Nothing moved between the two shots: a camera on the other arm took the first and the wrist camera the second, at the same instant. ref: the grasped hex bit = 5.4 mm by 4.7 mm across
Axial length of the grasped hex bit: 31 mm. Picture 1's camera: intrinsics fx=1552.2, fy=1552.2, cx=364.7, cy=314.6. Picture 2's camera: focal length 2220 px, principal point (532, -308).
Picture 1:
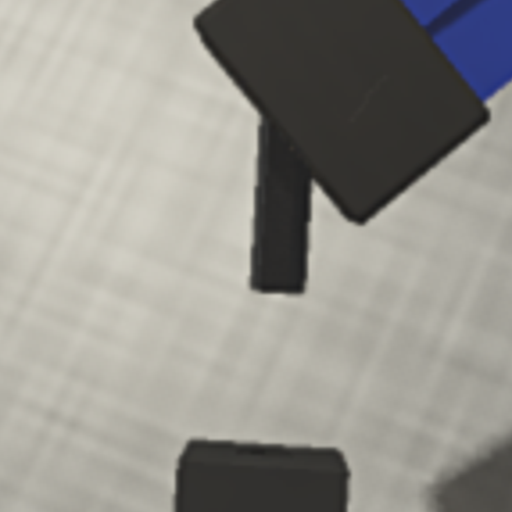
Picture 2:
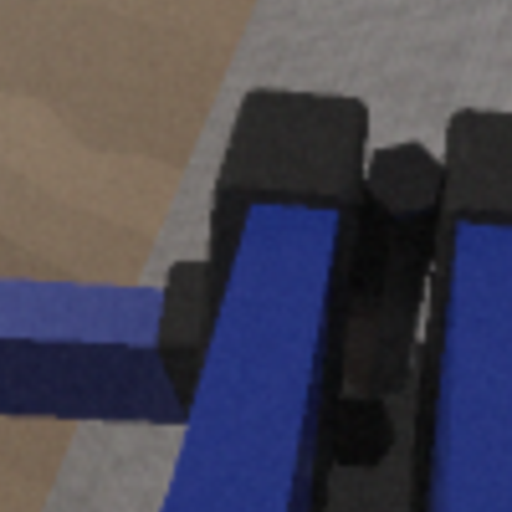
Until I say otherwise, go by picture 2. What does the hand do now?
Tilt the grasped hex bit's back end 2° right, pivoting on its tip. Turn it 21° clockwise, as seen from its back end. Then guide it straight in.
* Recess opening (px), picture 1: (265, 452)
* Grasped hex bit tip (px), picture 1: (277, 293)
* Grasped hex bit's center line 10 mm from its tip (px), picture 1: (283, 185)
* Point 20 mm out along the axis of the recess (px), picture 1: (281, 237)
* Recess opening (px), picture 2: (359, 432)
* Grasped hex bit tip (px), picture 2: (376, 366)
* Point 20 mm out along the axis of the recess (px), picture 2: (383, 339)
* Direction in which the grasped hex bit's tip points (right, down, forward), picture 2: [-0.11, 0.60, 0.79]
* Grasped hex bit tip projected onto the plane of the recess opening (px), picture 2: (359, 432)
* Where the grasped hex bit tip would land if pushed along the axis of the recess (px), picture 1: (265, 452)
